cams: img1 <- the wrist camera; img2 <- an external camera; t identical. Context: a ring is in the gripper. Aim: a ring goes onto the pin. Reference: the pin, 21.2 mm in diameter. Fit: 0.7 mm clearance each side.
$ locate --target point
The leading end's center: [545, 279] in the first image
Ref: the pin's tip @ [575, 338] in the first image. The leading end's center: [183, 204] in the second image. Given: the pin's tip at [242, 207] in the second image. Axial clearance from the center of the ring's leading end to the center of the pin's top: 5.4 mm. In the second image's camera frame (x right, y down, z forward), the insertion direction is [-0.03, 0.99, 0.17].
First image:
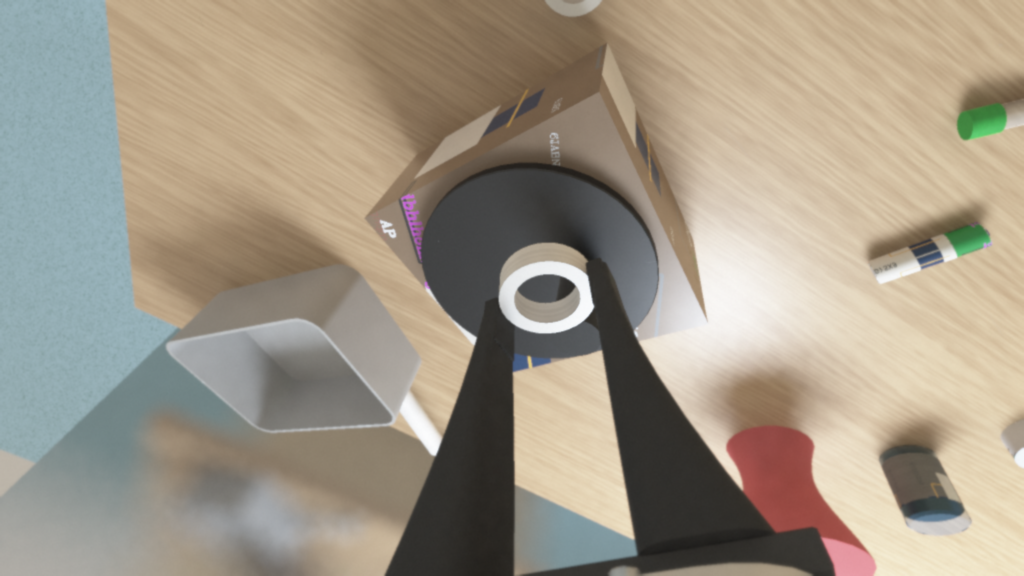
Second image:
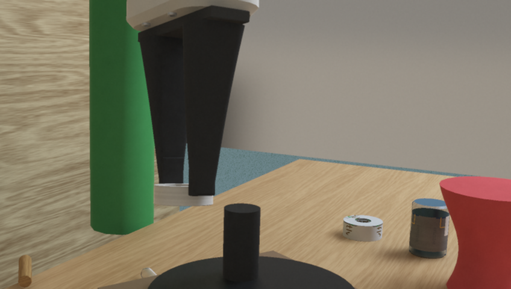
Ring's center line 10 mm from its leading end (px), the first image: [547, 298]
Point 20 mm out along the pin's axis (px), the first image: [570, 377]
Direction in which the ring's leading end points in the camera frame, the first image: [0.01, -0.66, 0.76]
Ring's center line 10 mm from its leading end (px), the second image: [183, 185]
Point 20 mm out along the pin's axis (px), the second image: [243, 174]
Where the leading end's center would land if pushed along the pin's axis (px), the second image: [183, 213]
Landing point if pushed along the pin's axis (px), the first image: [547, 270]

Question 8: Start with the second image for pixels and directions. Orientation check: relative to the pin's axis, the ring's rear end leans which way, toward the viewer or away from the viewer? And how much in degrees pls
10.4° away

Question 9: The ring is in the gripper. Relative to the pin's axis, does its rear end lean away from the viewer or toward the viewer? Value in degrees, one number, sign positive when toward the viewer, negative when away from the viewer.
-10.4

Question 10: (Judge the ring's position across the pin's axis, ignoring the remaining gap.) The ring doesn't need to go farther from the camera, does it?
Yes, it does.

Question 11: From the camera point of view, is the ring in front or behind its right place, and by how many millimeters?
In front, 13.5 mm

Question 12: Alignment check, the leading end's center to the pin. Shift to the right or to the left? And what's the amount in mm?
33.2 mm right

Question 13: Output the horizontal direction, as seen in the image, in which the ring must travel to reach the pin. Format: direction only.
right
